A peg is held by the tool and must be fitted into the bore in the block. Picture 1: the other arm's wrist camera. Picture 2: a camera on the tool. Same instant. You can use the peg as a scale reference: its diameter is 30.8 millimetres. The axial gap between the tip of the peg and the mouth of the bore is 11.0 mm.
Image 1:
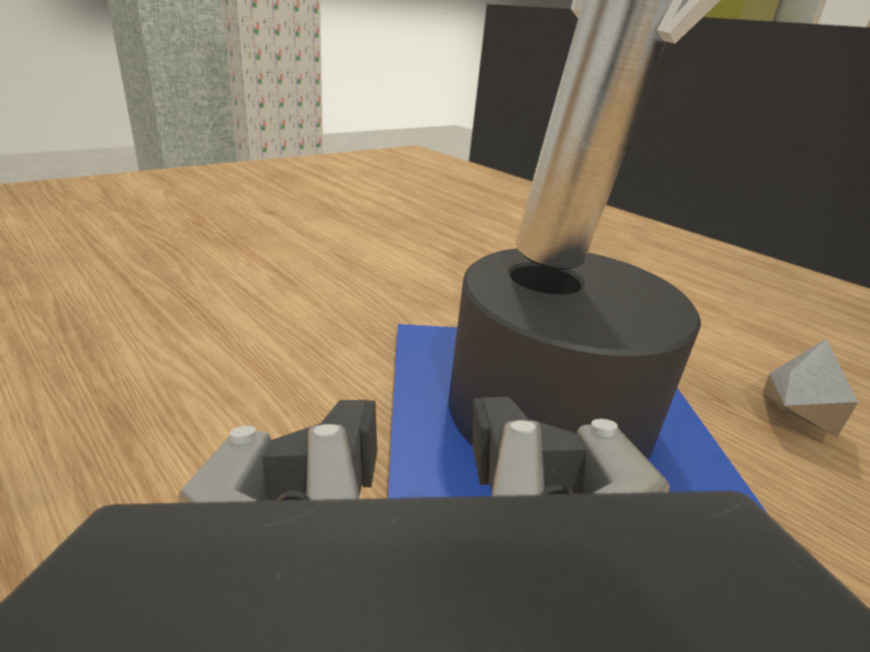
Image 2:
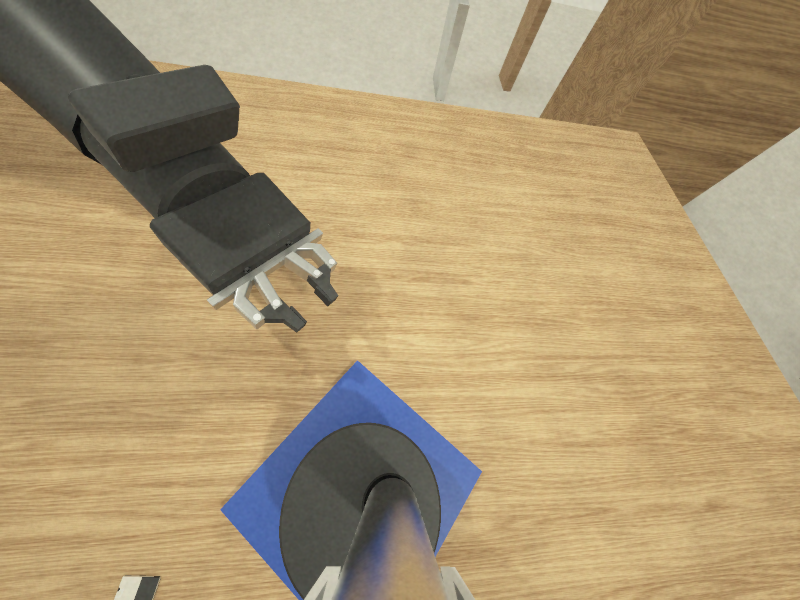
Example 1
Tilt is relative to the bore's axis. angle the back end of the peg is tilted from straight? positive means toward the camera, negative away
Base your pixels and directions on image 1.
+4°

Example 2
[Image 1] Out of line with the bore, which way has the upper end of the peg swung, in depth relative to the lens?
Toward the lens

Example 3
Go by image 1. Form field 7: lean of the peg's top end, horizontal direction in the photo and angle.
Right, 6°
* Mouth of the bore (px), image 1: (546, 277)
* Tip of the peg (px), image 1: (548, 254)
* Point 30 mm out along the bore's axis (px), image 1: (559, 212)
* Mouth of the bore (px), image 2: (389, 504)
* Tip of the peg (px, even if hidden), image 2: (391, 507)
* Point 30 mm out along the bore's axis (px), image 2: (395, 519)
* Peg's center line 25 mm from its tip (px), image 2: (391, 520)
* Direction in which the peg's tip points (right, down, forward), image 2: [-0.02, 0.42, 0.91]
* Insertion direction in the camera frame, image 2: [-0.14, 0.42, 0.90]
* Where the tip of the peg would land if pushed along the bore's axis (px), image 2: (389, 503)
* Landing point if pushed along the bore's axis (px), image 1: (544, 277)
